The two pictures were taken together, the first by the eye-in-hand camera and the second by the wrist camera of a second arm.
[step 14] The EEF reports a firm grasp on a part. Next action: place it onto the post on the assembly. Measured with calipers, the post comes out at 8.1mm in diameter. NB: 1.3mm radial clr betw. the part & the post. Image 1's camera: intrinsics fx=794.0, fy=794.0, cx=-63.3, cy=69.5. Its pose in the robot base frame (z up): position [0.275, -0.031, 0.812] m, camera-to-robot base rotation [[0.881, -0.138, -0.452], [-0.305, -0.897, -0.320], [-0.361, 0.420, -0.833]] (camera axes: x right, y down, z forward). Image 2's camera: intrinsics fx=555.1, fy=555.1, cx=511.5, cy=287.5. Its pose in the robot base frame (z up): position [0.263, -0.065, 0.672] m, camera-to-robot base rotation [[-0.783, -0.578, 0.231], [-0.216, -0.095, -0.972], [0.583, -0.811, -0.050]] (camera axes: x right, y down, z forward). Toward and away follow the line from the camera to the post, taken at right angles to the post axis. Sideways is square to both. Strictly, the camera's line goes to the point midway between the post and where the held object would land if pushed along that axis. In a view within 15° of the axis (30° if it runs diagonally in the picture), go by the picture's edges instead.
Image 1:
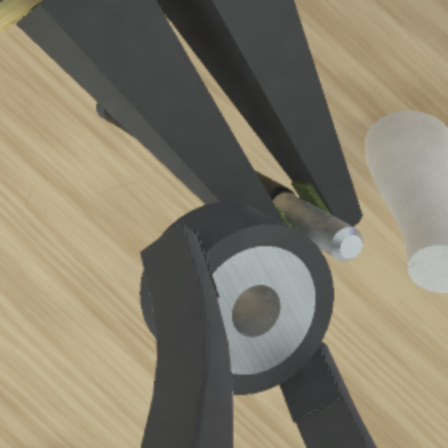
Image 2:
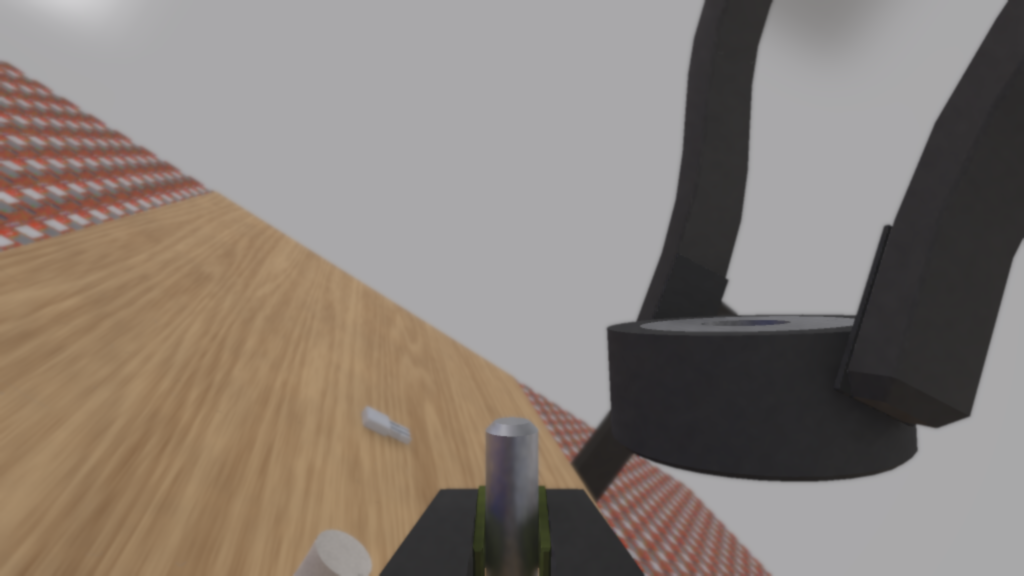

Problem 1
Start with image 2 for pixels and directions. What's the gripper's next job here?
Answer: Tilt the part's back end 3 degrees right, pivoting on its leading end. Move the part 33 mm left and 8 mm farther from the camera. Then slide it straight on.
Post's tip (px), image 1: x=351, y=247
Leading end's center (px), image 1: x=213, y=280
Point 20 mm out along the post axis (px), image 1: x=423, y=288
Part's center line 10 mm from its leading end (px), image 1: x=241, y=300
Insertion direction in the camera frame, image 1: [-0.20, -0.19, 0.96]
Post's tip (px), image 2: x=511, y=420
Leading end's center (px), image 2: x=750, y=437
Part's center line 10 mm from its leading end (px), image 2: x=746, y=359
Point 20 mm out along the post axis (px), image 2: x=511, y=290
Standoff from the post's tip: 1 mm
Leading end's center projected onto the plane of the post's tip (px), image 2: x=750, y=444
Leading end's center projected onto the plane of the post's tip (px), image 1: x=211, y=278

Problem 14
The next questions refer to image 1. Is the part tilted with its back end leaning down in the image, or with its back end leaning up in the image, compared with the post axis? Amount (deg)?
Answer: Up, 3 degrees

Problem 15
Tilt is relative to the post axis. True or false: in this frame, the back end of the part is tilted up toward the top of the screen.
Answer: True
